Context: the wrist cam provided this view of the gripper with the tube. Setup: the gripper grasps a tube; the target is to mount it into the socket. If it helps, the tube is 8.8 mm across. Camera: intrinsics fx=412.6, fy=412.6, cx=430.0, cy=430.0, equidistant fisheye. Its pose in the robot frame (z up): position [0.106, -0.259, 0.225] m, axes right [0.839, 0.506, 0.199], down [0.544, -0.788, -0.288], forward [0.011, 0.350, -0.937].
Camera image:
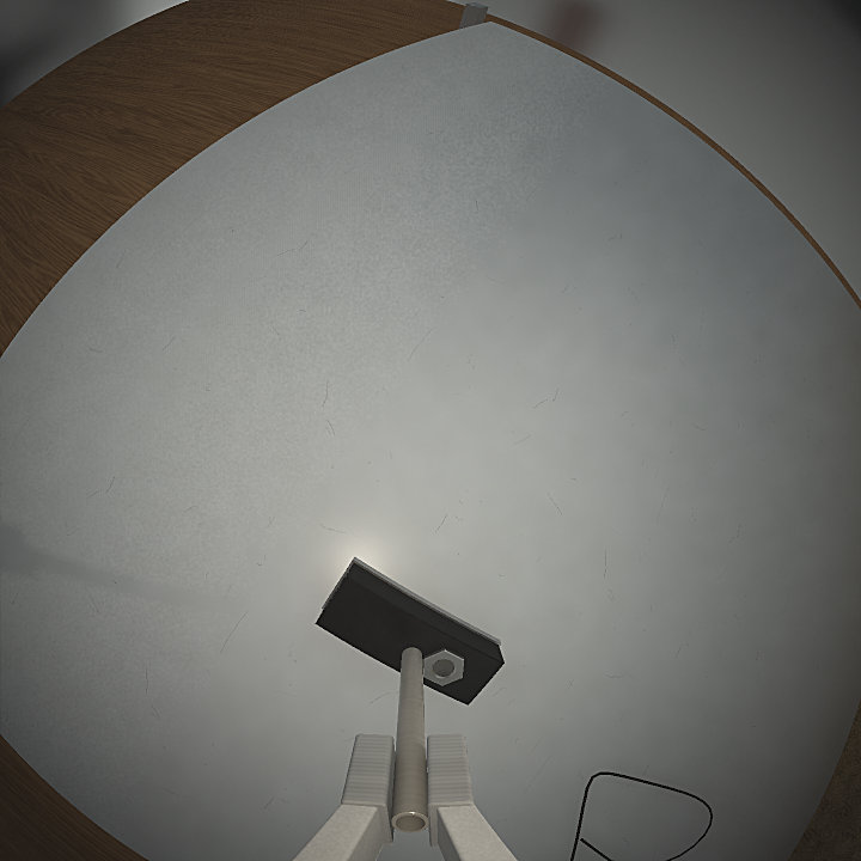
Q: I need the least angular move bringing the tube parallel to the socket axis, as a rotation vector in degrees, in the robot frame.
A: [5, 1, 0]
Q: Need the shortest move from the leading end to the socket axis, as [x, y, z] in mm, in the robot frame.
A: [20.1, -4.6, -1.7]
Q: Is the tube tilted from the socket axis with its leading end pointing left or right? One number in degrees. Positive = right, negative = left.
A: -1
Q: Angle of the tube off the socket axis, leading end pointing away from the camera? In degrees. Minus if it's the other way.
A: +5
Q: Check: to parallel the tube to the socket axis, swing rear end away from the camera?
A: yes
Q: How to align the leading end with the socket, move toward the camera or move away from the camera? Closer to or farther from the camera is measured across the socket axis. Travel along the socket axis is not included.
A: away
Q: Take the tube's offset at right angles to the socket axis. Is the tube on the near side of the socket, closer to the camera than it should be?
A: Yes
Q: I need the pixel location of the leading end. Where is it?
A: (412, 656)
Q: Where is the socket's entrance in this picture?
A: (443, 669)
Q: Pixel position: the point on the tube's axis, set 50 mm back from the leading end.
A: (411, 722)
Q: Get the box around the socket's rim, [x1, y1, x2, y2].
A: [432, 660, 454, 677]
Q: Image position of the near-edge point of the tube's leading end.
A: (411, 647)
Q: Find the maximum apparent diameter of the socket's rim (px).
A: 22 px
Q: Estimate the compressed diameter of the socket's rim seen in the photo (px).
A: 17 px
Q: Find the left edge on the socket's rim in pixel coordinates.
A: (432, 669)
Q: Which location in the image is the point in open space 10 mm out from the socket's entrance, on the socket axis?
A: (444, 680)
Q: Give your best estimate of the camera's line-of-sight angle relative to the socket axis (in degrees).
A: 33°
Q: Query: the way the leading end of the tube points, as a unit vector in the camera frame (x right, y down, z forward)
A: [-0.03, 0.08, 1.00]
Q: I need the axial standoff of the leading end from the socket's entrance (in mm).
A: 12 mm
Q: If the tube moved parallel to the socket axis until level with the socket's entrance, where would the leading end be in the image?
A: (412, 642)
